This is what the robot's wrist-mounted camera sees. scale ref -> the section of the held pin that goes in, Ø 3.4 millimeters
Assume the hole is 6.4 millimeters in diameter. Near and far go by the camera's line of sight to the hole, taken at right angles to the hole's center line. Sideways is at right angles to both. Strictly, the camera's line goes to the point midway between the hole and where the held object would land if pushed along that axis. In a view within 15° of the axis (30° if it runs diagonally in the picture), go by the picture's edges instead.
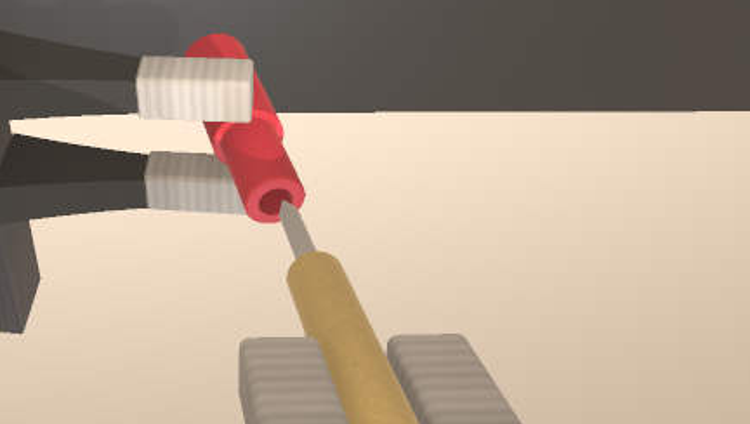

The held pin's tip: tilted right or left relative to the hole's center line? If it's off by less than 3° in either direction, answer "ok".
ok

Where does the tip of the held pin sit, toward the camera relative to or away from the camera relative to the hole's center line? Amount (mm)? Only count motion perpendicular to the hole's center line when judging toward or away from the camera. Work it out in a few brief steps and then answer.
Tip at (283, 201), hole at (275, 201)
Gap along the axis ≈ 3.9 mm
Pushed straight in, it lands at (276, 186)
Its miss has a component of 13.5 px toward the camera
Scale that way ≈ 3.95 px/mm
Offset = 13.5 / 3.95 = 3.4 mm
So: toward, 3.4 mm

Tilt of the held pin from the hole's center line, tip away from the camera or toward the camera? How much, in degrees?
away, 20°

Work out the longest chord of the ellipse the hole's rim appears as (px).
35 px

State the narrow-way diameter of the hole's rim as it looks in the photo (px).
25 px

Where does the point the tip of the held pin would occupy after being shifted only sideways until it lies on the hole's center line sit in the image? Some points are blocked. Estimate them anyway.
(282, 216)

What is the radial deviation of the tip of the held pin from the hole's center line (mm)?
3.7 mm
